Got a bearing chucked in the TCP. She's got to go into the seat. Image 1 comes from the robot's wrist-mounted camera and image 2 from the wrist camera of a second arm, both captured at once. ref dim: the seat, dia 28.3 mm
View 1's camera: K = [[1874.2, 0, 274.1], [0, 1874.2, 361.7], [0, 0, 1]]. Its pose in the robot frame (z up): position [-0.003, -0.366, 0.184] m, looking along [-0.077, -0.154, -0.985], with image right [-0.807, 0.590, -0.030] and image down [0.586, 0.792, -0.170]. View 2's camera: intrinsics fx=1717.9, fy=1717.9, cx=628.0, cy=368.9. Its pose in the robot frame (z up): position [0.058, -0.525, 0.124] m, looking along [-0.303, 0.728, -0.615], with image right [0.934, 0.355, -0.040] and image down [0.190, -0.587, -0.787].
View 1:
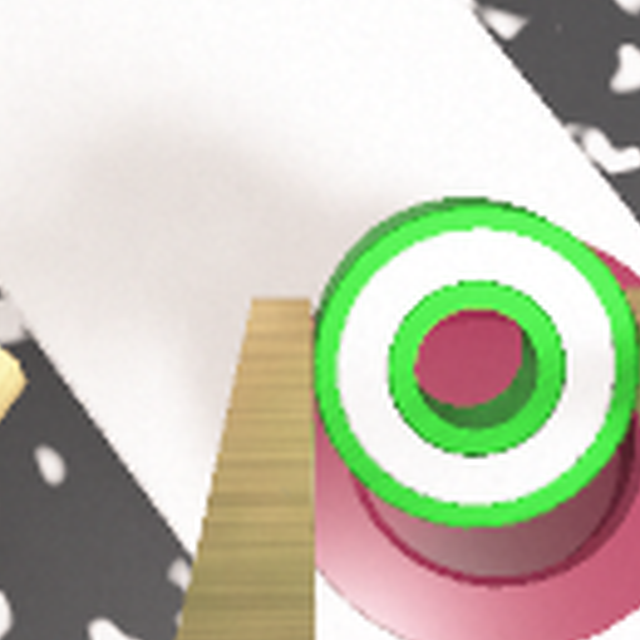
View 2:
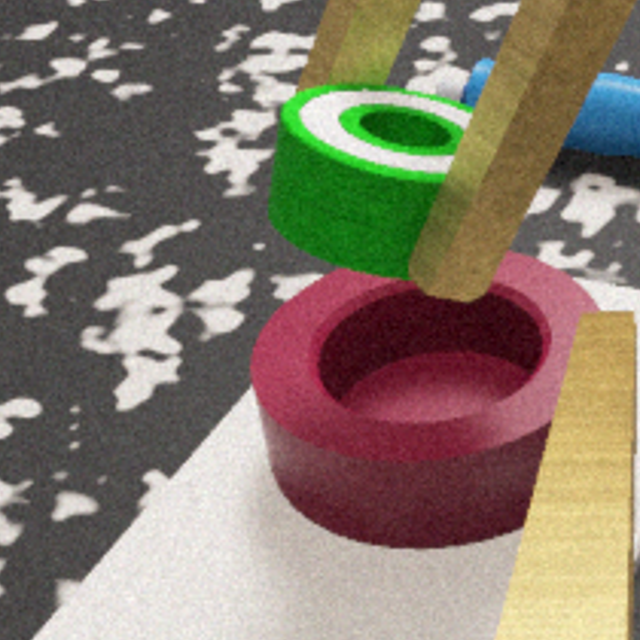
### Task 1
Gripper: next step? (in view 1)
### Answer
Tilt the bearing's tail end 18.3 degrees up in the image, pivoting on its lower end. Move the bearing 0.005 m right and 0.005 m down in the image. Then push it straight in.
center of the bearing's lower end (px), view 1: (464, 348)
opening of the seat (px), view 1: (496, 435)
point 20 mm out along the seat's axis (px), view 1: (515, 406)
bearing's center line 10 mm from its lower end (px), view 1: (474, 365)
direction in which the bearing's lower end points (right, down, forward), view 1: [0.02, -0.15, 0.99]
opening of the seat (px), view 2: (429, 344)
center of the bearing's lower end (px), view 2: (388, 226)
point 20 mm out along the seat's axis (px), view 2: (410, 209)
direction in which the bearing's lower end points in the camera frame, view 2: [-0.22, 0.87, 0.45]
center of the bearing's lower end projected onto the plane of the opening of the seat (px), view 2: (411, 377)
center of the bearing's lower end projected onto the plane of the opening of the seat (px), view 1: (449, 387)
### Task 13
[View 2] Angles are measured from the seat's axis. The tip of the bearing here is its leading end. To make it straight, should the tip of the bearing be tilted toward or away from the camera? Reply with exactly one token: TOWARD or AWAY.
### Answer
AWAY
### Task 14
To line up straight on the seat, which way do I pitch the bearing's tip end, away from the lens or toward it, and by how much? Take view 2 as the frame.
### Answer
Away from the lens, 7.9°
